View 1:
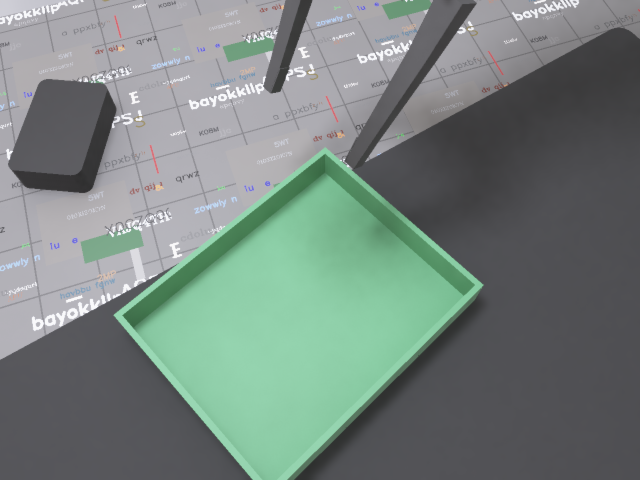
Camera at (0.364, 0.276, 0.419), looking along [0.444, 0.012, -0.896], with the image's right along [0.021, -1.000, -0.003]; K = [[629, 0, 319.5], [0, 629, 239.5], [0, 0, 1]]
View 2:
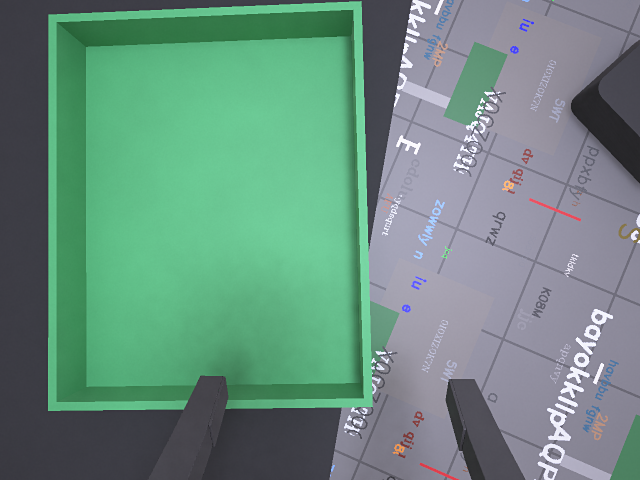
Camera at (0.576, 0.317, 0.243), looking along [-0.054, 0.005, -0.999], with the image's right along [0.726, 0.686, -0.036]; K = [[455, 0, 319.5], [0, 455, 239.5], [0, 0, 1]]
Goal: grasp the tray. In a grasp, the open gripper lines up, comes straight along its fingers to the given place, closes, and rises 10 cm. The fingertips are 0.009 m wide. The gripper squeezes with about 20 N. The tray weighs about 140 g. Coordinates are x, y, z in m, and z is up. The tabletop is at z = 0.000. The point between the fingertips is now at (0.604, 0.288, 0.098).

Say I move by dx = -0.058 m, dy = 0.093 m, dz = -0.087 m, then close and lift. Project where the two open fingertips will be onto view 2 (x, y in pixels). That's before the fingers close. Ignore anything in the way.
(311, 129) and (447, 128)

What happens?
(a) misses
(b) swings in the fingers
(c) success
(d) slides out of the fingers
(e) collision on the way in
c

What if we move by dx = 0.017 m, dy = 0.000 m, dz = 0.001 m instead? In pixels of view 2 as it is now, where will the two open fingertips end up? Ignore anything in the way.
(265, 425) and (488, 429)

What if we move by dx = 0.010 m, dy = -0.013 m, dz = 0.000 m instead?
(222, 438) and (443, 442)

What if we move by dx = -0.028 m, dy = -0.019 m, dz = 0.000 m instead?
(122, 367) and (338, 370)

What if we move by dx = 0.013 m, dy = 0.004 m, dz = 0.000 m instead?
(265, 408) and (487, 411)
